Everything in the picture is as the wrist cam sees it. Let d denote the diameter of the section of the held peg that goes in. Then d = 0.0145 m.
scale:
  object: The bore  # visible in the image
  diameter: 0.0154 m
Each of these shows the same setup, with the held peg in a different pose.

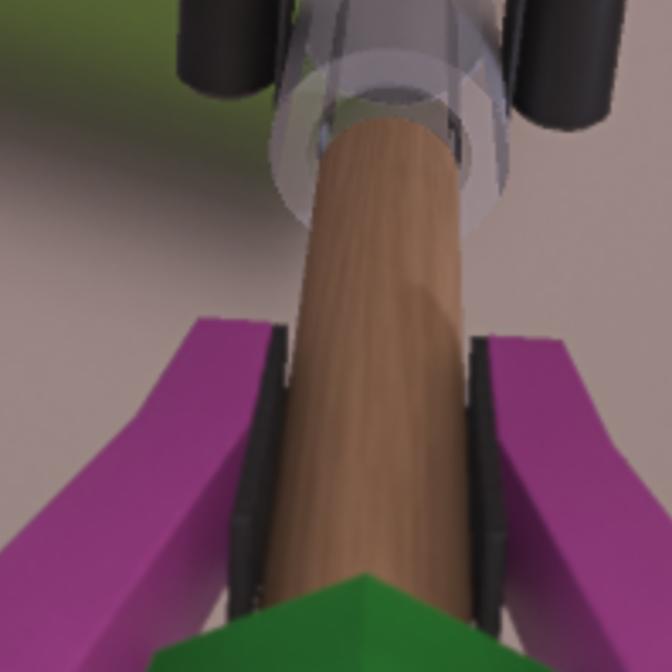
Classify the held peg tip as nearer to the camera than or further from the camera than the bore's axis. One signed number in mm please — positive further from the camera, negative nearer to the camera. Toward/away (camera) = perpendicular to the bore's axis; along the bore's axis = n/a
0.0
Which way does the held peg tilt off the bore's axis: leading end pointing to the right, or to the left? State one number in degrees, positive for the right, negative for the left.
0
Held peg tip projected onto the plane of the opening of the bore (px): [389, 156]
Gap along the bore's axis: 4.4 mm

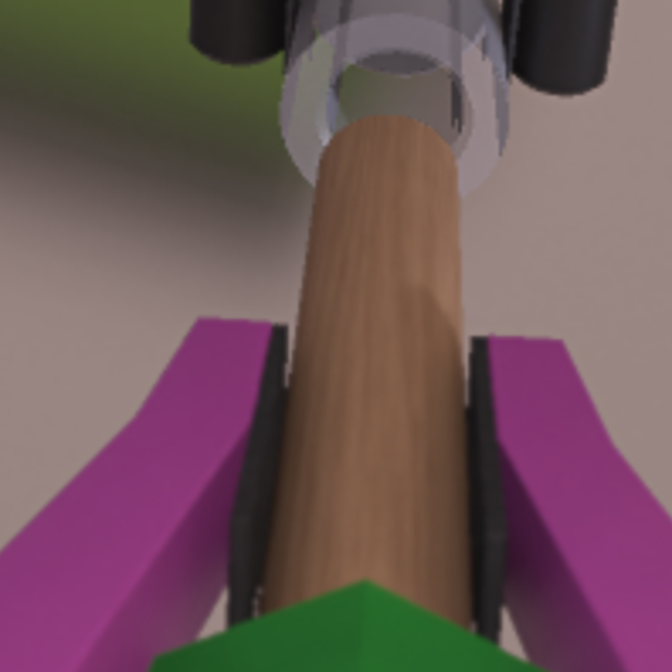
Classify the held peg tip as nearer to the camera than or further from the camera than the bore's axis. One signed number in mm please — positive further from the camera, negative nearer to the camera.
0.1
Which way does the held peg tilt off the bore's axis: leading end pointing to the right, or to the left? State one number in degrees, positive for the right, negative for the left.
0
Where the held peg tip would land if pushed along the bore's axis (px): [391, 118]
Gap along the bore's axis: 11.8 mm

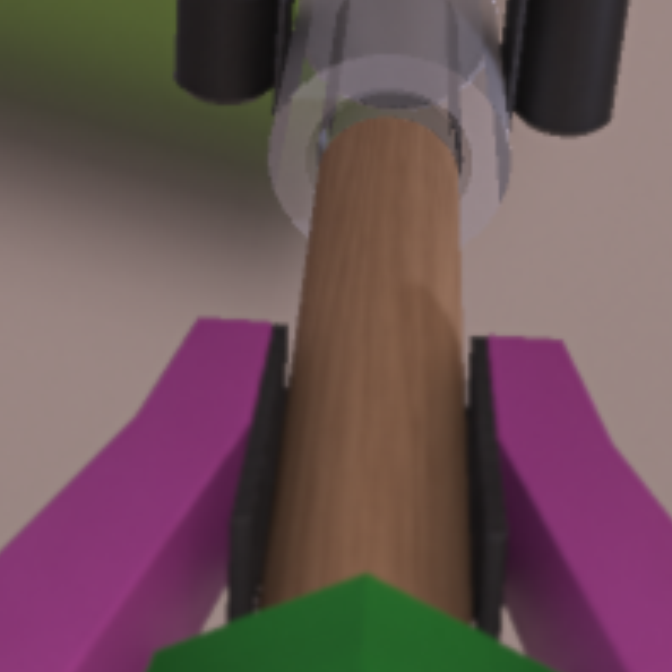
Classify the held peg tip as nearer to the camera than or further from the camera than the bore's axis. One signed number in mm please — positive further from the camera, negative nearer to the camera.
0.1
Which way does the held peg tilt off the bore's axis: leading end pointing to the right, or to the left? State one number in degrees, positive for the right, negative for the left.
0
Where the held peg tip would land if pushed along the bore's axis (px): [388, 164]
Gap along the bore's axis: 3.0 mm

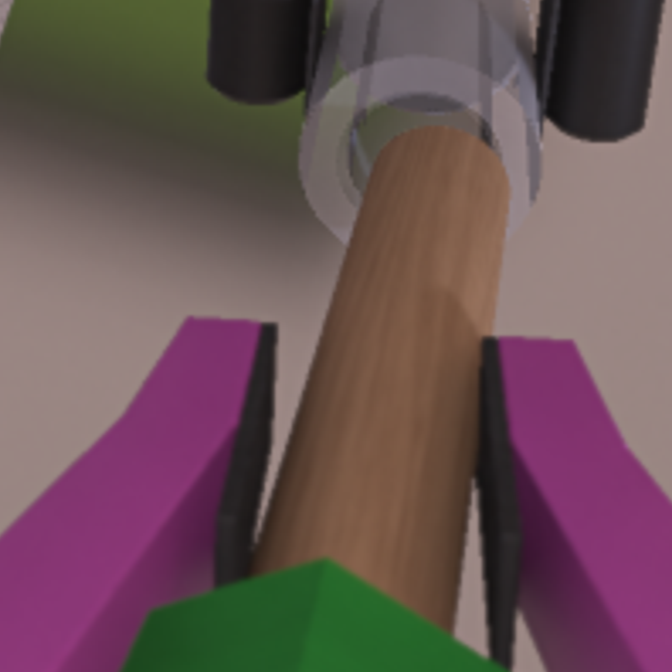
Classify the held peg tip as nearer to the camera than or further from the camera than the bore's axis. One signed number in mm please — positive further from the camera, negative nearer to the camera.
0.8
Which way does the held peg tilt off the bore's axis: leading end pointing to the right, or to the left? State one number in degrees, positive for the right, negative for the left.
5
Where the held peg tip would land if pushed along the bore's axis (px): [440, 174]
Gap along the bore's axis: 2.8 mm

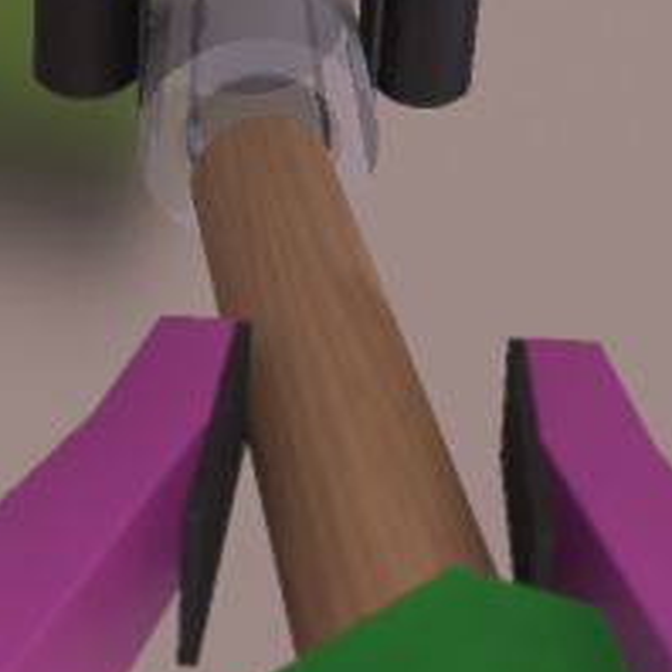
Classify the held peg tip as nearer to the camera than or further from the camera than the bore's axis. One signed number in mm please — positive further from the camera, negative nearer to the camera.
0.2
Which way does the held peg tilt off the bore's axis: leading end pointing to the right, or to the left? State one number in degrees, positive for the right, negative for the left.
-8
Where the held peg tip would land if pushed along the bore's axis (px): [260, 147]
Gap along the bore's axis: 5.7 mm

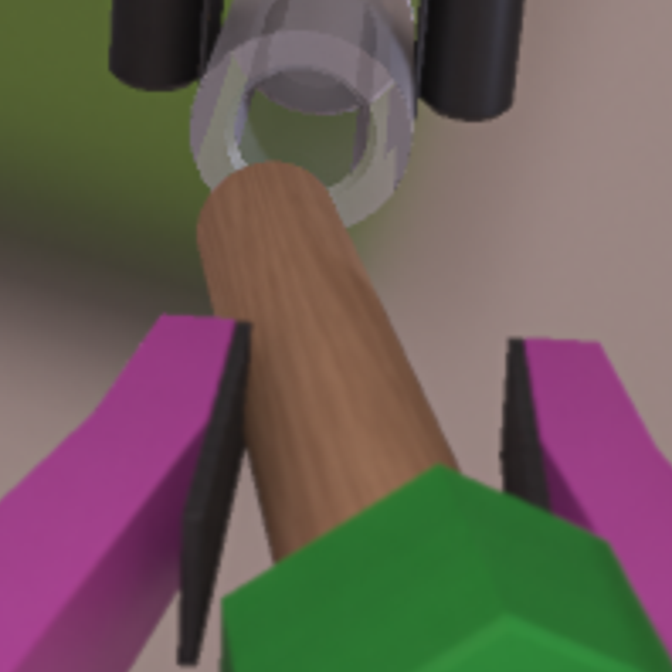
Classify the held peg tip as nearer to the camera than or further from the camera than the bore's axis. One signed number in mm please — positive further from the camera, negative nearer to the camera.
2.9
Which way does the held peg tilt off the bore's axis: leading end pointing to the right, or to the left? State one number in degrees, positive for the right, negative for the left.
-14
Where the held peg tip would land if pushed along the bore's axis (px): [283, 155]
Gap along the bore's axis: 16.9 mm

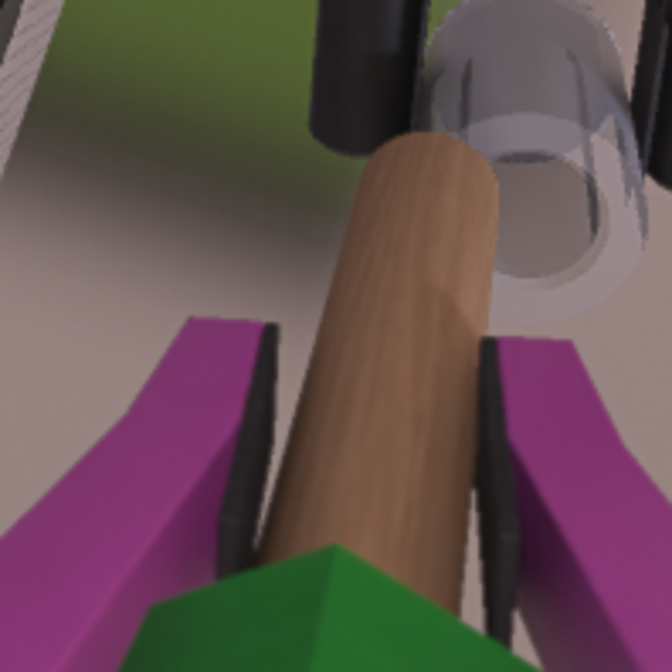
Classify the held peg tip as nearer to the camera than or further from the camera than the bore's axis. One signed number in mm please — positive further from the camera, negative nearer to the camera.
-4.6
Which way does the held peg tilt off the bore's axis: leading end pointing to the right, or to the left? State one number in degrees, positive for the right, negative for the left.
3
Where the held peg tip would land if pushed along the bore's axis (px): [430, 178]
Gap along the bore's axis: 3.3 mm

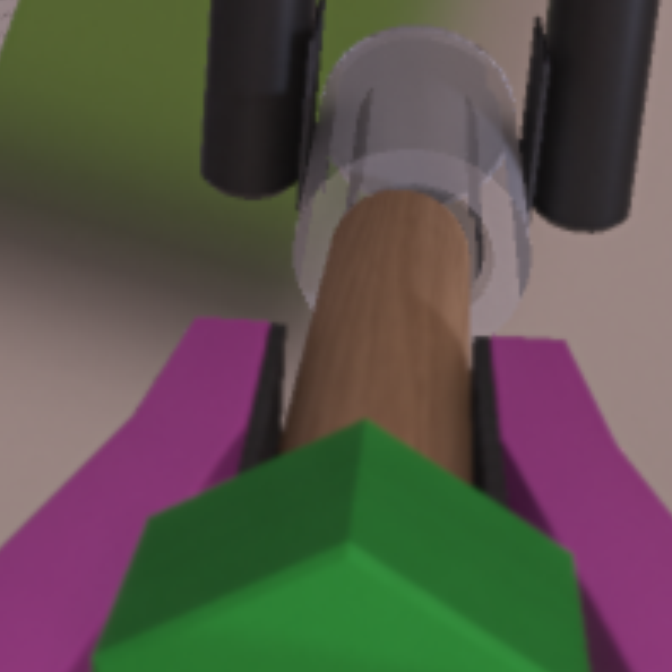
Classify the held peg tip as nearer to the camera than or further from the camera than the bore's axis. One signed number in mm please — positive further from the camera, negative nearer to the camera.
-2.2
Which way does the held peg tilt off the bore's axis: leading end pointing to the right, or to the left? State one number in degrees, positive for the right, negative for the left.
1
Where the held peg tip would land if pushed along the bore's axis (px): [400, 238]
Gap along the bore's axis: 3.8 mm
